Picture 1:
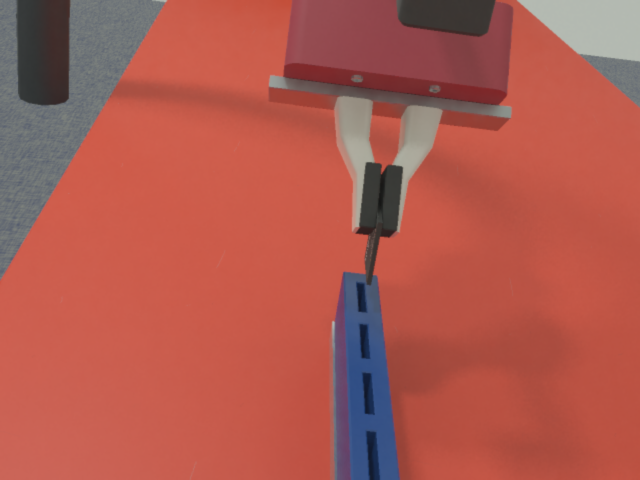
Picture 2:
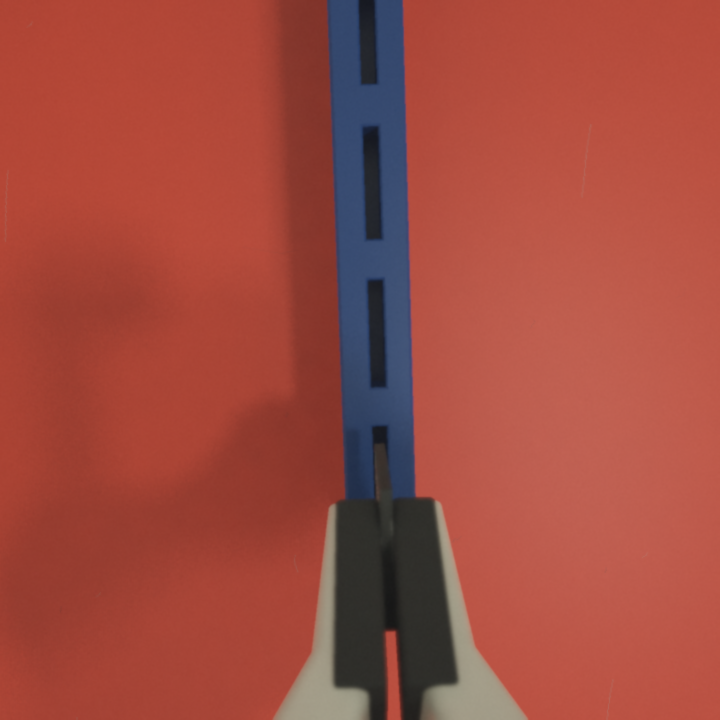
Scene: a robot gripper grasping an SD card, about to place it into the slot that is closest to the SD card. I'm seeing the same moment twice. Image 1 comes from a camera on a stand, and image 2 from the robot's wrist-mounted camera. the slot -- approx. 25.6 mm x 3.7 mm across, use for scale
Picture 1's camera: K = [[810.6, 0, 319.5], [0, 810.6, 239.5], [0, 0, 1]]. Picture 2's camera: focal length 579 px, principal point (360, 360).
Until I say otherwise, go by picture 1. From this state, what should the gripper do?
It's lined up and straight, so guide it straight in.

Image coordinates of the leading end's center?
(367, 271)

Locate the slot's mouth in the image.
(361, 296)

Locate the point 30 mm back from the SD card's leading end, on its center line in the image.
(378, 213)

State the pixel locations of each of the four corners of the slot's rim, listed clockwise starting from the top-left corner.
(356, 282), (364, 282), (366, 312), (358, 311)

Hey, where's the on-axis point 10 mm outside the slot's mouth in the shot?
(365, 278)

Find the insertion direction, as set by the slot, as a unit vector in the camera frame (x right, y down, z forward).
[-0.13, 0.87, 0.47]

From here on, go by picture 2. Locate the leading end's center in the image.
(381, 497)

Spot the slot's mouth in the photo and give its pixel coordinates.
(381, 478)

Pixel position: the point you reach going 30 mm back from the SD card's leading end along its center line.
(387, 556)

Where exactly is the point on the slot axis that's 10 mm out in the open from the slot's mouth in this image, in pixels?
(382, 491)

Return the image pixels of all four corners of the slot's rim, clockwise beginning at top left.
(372, 426), (387, 426), (390, 529), (375, 530)

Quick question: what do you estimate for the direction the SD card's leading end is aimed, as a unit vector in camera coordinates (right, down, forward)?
[0.00, -0.09, 1.00]

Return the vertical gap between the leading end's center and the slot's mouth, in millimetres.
14 mm

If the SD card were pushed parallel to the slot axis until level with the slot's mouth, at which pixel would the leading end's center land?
(379, 479)

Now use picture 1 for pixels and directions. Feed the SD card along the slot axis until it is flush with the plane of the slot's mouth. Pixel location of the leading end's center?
(362, 296)
